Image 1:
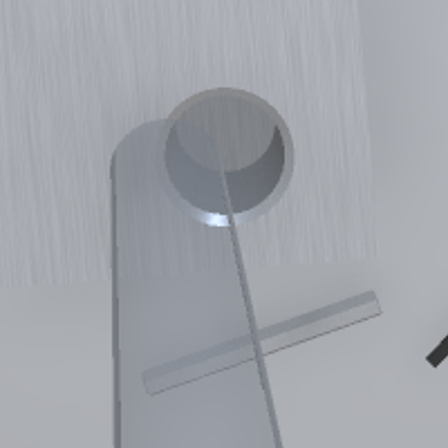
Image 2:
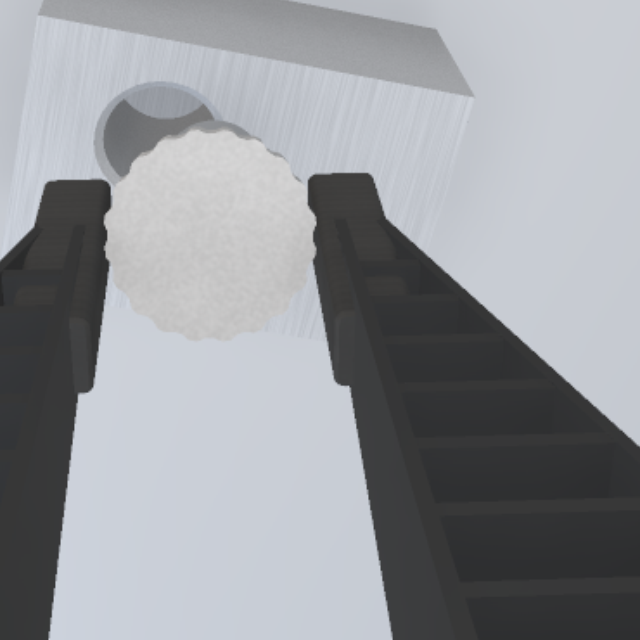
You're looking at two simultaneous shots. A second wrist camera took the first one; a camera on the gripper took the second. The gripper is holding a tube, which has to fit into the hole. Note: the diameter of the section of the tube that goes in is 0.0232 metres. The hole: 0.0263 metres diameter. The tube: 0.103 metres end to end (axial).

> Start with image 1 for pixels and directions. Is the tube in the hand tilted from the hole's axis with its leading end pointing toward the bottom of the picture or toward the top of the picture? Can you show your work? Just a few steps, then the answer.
Leading end at [165, 165]
50 mm back along its center line: [184, 329]
If it were straight, that would be at [145, 232]
The difference has a component of 103.3 px toward the bottom of the picture
At about 6.21 px/mm, that's 103.3 / 6.21 = 16.6 mm
Its rear end leans asin(16.6 / 50) = 19° that way, so its leading end points toward the top of the picture
=> Up
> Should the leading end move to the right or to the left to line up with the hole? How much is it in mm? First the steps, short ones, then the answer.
Leading end at [165, 165], hole at [224, 157]
Gap along the axis ≈ 8.1 mm
Pushed straight in, it lands at [168, 157]
Its miss has a component of 56.5 px to the left
Scale that way ≈ 4.61 px/mm
Offset = 56.5 / 4.61 = 12.3 mm
=> Right, 12.3 mm
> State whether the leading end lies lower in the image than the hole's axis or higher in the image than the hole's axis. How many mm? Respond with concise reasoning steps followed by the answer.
Leading end at [165, 165], hole at [224, 157]
Gap along the axis ≈ 8.1 mm
Pushed straight in, it lands at [168, 157]
Its miss has a component of 0.8 px toward the bottom of the picture
Scale that way ≈ 4.59 px/mm
Offset = 0.8 / 4.59 = 0.2 mm
=> Lower, 0.2 mm
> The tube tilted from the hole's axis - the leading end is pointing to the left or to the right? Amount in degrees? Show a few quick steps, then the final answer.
Leading end at [165, 165]
50 mm back along its center line: [184, 329]
If it were straight, that would be at [145, 232]
The difference has a component of 37.1 px to the right
At about 6.27 px/mm, that's 37.1 / 6.27 = 5.9 mm
Its rear end leans asin(5.9 / 50) = 7° that way, so its leading end points to the left
=> Left, 7 degrees
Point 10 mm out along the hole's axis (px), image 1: [224, 166]
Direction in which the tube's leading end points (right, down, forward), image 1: [-0.11, -0.36, 0.93]
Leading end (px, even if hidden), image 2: [214, 172]
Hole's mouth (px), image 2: [161, 144]
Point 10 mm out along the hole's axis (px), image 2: [159, 162]
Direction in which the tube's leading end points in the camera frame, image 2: [-0.01, -0.03, 1.00]
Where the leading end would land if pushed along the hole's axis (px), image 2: [213, 157]
